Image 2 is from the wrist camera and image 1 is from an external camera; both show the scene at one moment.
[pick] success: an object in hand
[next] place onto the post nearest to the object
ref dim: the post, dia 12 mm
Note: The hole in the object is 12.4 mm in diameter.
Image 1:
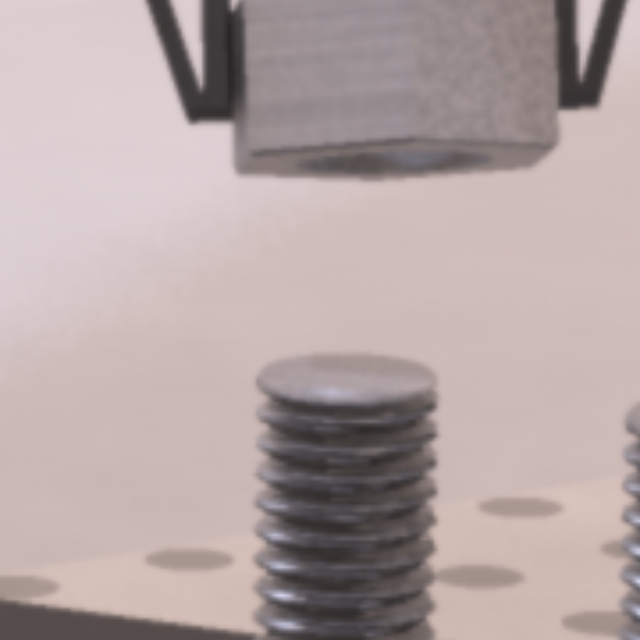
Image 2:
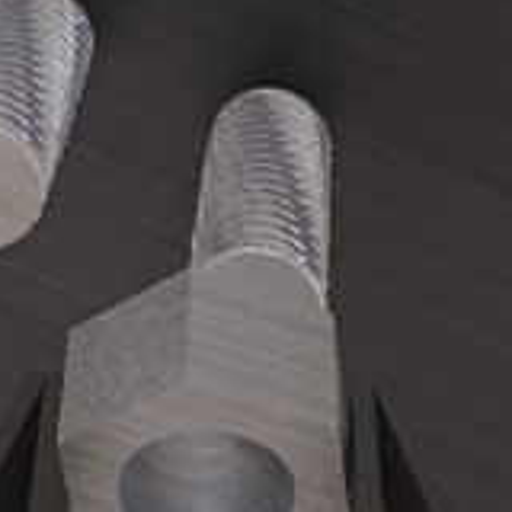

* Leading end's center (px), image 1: (394, 162)
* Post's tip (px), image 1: (347, 371)
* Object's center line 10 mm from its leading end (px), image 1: (389, 3)
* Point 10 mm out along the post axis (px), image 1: (350, 217)
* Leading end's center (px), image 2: (209, 372)
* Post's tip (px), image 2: (254, 313)
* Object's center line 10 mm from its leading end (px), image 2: (206, 489)
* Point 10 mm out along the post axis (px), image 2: (248, 385)
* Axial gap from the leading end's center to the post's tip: 14 mm
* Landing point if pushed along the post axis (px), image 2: (221, 271)
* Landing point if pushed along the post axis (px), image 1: (390, 384)
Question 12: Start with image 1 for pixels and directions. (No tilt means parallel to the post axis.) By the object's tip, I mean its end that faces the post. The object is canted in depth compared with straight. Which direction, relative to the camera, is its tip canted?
Toward the camera
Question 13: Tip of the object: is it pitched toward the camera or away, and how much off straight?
Toward, 17°
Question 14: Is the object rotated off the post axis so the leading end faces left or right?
Right
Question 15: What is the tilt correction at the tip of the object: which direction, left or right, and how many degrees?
Left, 3°
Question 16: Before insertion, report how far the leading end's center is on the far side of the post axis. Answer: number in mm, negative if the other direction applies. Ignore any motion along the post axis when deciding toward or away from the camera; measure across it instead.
-4
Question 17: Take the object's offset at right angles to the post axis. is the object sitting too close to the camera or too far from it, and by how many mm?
too close to the camera, 4 mm
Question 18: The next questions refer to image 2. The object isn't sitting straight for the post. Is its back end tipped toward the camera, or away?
Away
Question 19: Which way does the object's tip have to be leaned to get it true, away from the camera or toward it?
Away
